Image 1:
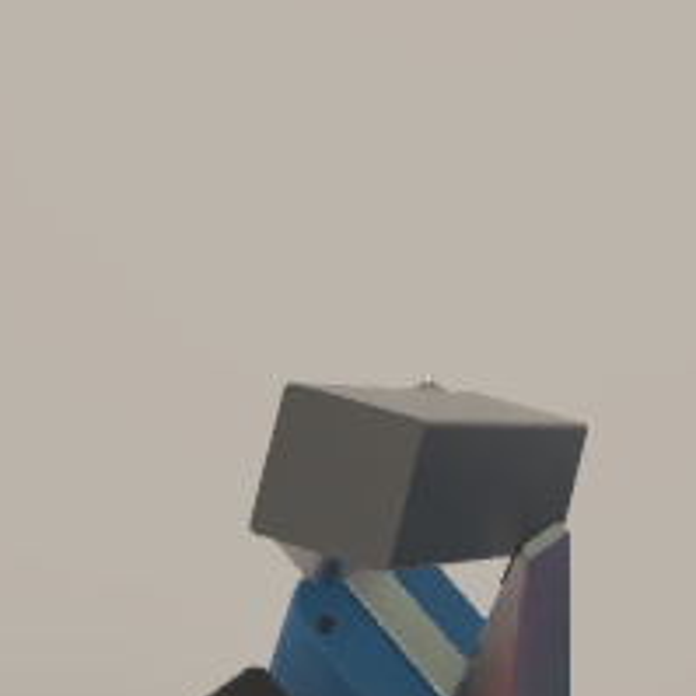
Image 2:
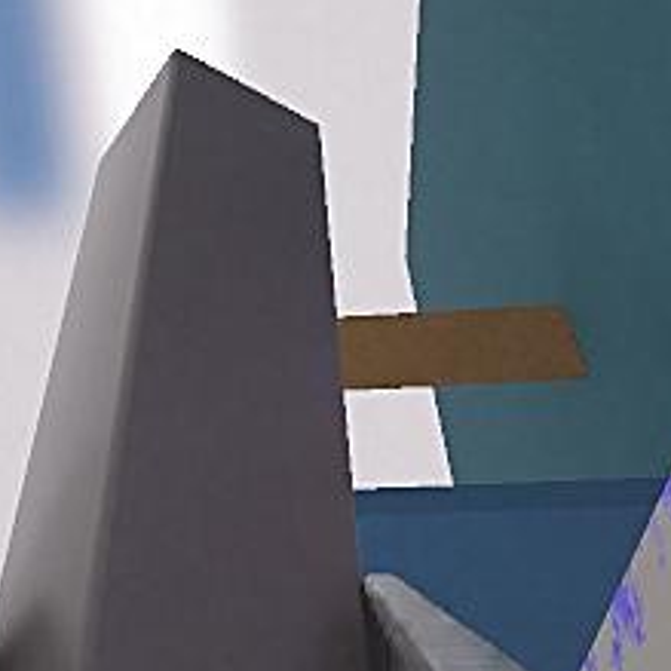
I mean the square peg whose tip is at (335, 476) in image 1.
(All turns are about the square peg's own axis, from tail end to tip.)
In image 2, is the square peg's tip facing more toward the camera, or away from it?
Away

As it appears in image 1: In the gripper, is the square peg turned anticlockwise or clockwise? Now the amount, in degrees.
Anticlockwise, 31°

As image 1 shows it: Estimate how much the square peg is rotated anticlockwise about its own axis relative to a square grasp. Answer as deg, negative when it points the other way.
31
